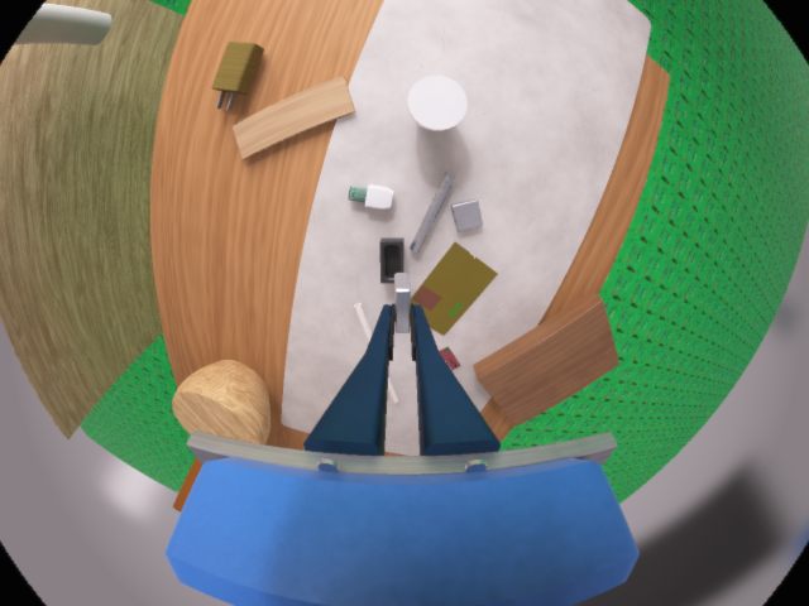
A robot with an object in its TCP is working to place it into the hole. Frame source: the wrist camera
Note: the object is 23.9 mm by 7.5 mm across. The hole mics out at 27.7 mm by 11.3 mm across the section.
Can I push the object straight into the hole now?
No. Tilt the object's rear end 2 degrees left and 3 degrees toward the top of the picture, pivoting on its leading end. Move the object 8.8 mm left and 6.3 mm toward the bottom of the picture. Then slide it straight in.
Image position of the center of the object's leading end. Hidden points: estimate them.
(401, 292)
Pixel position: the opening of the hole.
(391, 262)
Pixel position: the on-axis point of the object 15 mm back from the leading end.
(402, 304)
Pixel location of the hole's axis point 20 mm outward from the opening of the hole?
(390, 269)
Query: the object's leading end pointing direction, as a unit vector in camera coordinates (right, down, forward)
[-0.04, -0.43, 0.90]
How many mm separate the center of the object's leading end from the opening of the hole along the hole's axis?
Can't tell exactly at this size: roughly 74 to 99 mm. A closer look would settle it.
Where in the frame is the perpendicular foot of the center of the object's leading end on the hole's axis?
(385, 303)
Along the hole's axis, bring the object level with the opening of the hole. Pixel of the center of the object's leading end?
(402, 255)
